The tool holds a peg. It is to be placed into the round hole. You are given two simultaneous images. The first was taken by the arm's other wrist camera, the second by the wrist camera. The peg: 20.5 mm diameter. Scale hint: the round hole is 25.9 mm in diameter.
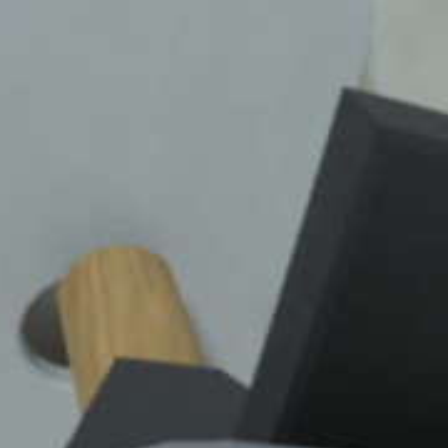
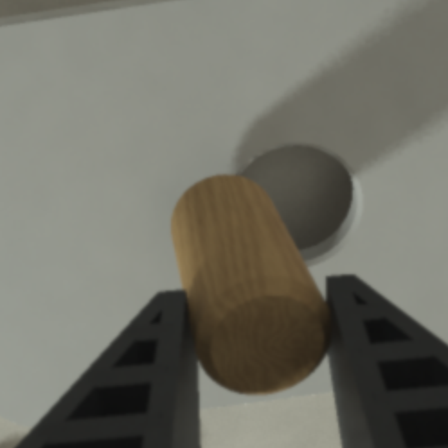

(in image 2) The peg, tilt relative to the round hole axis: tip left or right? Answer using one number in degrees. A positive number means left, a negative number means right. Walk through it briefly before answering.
Tip at (222, 221)
30 mm back along its center line: (249, 294)
If it were straight, that would be at (224, 302)
The difference has a component of 25.4 px right
At about 6.21 px/mm, that's 25.4 / 6.21 = 4.1 mm
Its tail end leans asin(4.1 / 30) = 8° that way, so its tip points left
Answer: 8
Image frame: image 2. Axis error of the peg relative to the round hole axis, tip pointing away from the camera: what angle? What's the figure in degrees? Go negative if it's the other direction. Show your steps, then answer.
If it were straight, the peg would be seen about 26° from end-on
It's seen about 24° from end-on
Its tail end leans 26 - 24 = 2° toward the camera, so its tip points away from the camera
Answer: 2
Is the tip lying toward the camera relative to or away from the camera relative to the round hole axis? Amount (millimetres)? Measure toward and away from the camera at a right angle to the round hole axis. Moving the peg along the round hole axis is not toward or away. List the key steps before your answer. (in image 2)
Image 2: tip at (222, 221), round hole at (294, 208)
Image 1: tip at (114, 285), round hole at (89, 334)
Let g be the gap along the axis, d the offset away from image 2's camera, and s the offset to the right in image 2
s ≈ -14.4 mm
In image 2 it looks -0.6 mm out along the axis: 0.43 g + 0.9 d + 0.1 s = -0.6
In image 1 it looks -7.2 mm out along the axis: 0.58 g - 0.25 d + 0.78 s = -7.2
Solving: g = 6.1 mm, d = -2.0 mm
Answer: Toward, 2.0 mm
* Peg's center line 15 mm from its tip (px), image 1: (130, 343)
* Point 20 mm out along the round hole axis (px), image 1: (106, 399)
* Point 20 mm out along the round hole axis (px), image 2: (304, 255)
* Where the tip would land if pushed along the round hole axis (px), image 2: (222, 208)
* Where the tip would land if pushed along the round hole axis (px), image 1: (108, 268)
